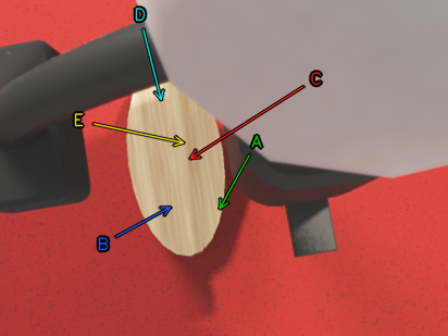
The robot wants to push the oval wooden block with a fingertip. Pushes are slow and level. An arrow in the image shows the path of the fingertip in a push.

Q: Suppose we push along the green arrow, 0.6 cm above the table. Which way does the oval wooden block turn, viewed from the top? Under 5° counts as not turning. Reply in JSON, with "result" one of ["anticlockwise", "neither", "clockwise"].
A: {"result": "clockwise"}
